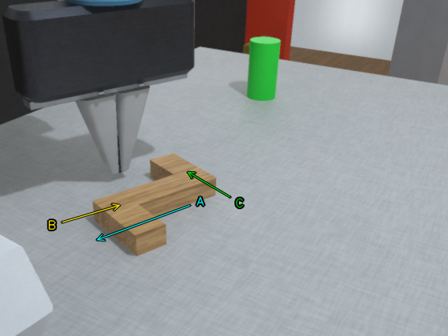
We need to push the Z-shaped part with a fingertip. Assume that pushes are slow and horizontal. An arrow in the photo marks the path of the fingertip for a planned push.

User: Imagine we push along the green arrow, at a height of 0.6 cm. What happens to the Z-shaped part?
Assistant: It slides, and turns counterclockwise by about 30° (seen from above).
